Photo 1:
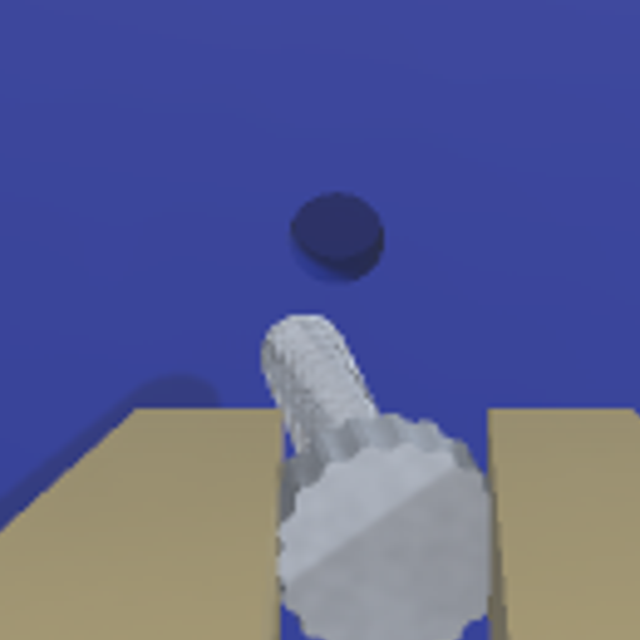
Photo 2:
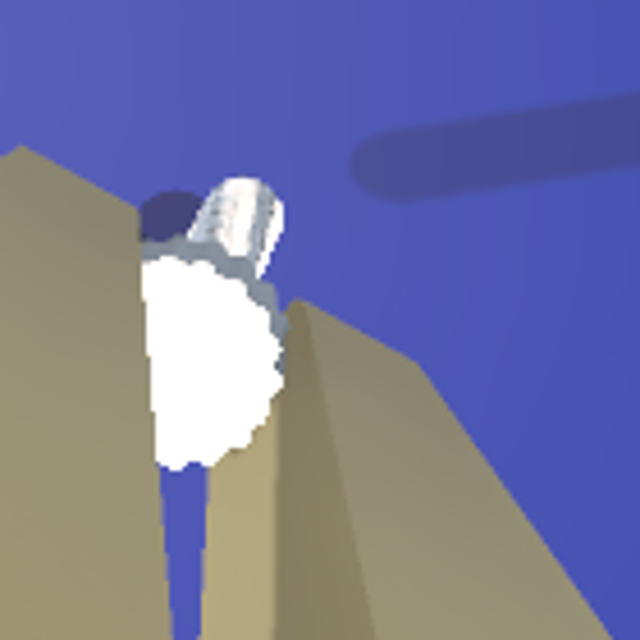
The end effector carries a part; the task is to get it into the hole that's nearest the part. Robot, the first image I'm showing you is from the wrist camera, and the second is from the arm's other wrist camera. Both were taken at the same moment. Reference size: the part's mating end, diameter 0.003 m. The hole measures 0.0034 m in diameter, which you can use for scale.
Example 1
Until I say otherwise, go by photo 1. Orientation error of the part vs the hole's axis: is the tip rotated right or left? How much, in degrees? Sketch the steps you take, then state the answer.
Tip at (302, 352)
10 mm back along its center line: (349, 458)
If it were straight, that would be at (295, 460)
The difference has a component of 53.3 px right
At about 31.17 px/mm, that's 53.3 / 31.17 = 1.7 mm
Its rear end leans asin(1.7 / 10) = 10° that way, so its tip points left
Final answer: 10 degrees left

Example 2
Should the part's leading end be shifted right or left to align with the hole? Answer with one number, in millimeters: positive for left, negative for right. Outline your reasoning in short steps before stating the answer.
Tip at (302, 352), hole at (336, 238)
Gap along the axis ≈ 3.3 mm
Pushed straight in, it lands at (304, 319)
Its miss has a component of 28.7 px left
Scale that way ≈ 28.36 px/mm
Offset = 28.7 / 28.36 = 1.0 mm
Final answer: -1.0

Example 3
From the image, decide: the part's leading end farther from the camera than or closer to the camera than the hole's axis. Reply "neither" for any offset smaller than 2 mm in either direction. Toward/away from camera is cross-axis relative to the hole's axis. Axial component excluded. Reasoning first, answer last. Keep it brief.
Photo 1: tip at (302, 352), hole at (336, 238)
Photo 2: tip at (243, 213), hole at (175, 232)
Let g be the gap along the axis, d the offset away from photo 1's camera, and s the offset to the right in photo 1
s ≈ -1.0 mm
In photo 1 it looks 4.0 mm out along the axis: 0.32 g + 0.95 d + 0.01 s = 4.0
In photo 2 it looks -0.7 mm out along the axis: 0.36 g - 0.78 d - 0.51 s = -0.7
Solving: g = 3.3 mm, d = 3.1 mm
Final answer: Farther

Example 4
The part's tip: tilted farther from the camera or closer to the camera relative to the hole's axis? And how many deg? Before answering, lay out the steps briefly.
Tip at (302, 352)
10 mm back along its center line: (349, 458)
If it were straight, that would be at (295, 460)
The difference has a component of 3.5 px closer to the camera
At about 29.06 px/mm, that's 3.5 / 29.06 = 0.1 mm
Its rear end leans asin(0.1 / 10) = 1° that way, so its tip points farther from the camera
Final answer: 1 degree farther
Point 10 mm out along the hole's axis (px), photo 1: (333, 336)
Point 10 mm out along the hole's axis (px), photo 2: (175, 332)
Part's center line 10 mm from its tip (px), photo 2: (206, 291)
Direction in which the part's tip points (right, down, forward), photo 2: [0.15, -0.20, 0.97]
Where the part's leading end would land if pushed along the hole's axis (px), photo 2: (242, 182)

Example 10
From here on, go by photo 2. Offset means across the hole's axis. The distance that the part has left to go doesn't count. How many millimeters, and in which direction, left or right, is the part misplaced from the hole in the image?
2.6 mm, right

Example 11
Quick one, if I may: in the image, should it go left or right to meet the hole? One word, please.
left

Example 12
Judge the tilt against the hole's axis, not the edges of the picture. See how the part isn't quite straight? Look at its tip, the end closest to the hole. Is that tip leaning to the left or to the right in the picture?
Right

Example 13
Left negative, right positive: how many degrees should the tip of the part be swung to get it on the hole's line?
-8°
